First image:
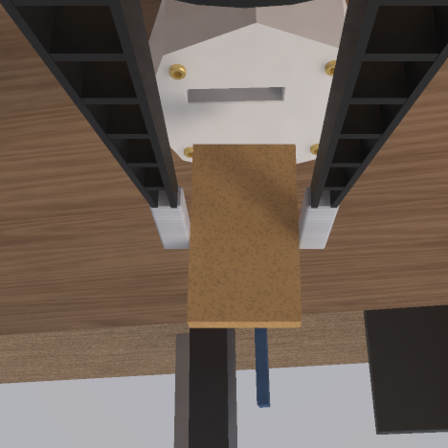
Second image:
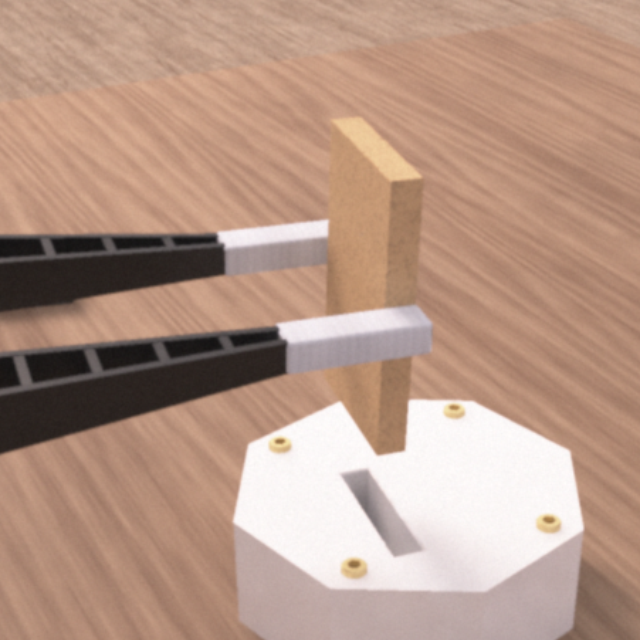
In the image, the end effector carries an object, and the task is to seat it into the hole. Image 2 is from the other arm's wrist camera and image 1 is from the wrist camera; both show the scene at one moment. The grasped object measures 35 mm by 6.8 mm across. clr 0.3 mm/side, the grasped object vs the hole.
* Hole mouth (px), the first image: (235, 95)
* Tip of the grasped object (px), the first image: (244, 149)
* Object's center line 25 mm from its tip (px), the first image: (244, 214)
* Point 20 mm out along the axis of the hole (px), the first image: (236, 141)
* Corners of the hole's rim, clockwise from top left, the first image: (185, 90), (283, 87), (282, 101), (187, 103)
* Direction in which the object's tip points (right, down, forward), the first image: [0.00, -0.94, 0.33]
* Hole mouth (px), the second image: (380, 510)
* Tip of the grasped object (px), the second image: (363, 413)
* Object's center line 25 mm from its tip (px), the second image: (367, 315)
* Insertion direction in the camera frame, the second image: [-0.01, 0.85, 0.53]
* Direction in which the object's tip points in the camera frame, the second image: [-0.05, 0.84, 0.54]
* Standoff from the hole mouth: 26 mm
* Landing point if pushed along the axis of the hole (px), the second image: (362, 506)
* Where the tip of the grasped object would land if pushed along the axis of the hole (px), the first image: (242, 89)
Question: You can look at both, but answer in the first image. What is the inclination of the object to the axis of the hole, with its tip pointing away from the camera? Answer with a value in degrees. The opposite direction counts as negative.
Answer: -2
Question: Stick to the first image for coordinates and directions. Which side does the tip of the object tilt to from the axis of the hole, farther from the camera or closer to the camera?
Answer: Closer
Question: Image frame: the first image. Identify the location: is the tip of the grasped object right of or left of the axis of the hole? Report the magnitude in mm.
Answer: 3 mm right
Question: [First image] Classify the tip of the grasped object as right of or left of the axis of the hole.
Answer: Right
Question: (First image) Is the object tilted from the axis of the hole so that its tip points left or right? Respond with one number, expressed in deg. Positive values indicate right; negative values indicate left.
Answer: 1
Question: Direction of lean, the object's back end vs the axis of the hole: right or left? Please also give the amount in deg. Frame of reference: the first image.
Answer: 1° left
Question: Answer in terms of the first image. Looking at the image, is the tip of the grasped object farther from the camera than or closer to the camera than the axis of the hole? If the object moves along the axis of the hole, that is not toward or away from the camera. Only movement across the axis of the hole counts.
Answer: Closer
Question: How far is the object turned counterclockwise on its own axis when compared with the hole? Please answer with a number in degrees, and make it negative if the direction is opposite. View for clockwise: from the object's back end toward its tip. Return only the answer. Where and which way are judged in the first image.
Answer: 0
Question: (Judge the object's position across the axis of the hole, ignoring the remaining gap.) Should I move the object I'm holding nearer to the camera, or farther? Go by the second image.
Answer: I should move it nearer.
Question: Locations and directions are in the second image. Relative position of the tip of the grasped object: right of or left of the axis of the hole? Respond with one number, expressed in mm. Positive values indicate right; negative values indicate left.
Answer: -4
